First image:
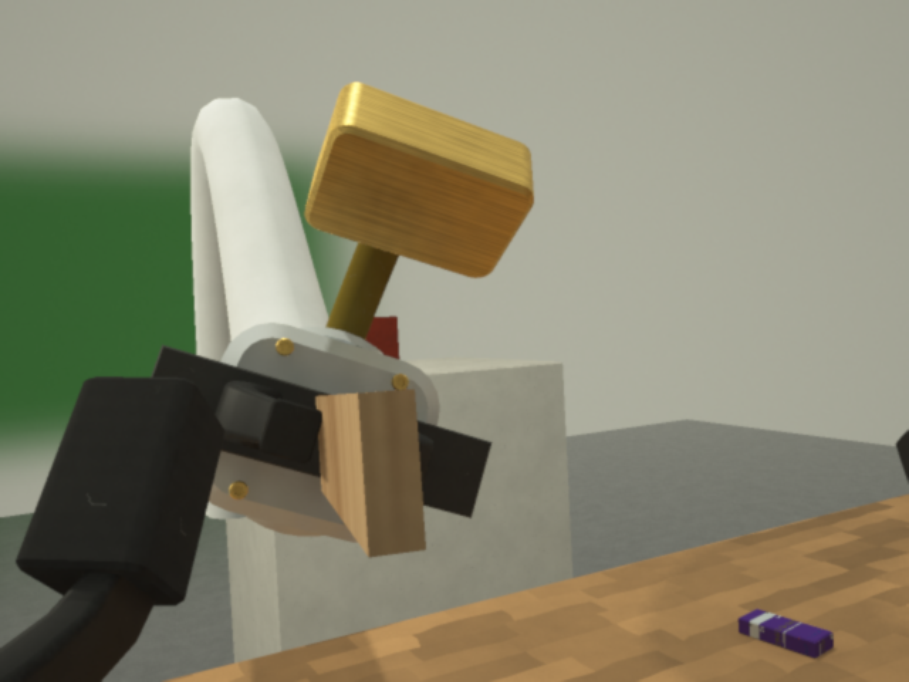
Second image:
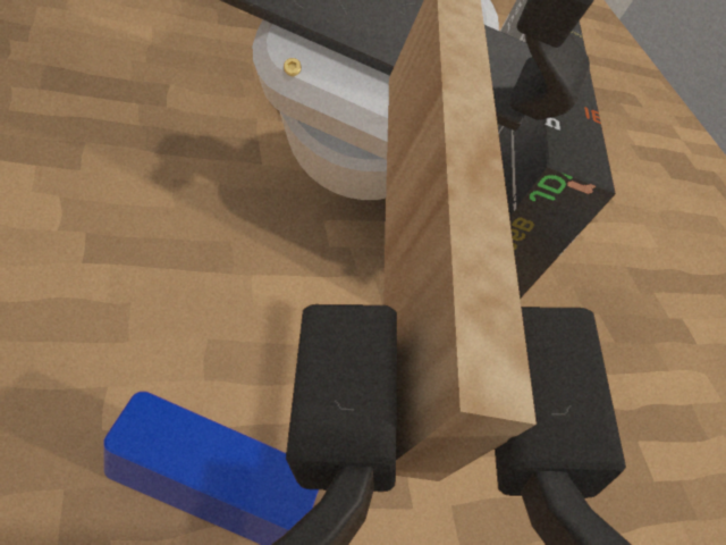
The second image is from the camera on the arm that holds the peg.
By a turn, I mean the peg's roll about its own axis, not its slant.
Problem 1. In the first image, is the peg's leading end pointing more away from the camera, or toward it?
toward
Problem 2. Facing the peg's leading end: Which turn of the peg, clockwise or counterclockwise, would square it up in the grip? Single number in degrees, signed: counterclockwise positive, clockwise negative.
-21
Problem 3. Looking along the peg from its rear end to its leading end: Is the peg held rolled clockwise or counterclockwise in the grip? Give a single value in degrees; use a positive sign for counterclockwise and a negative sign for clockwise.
-21
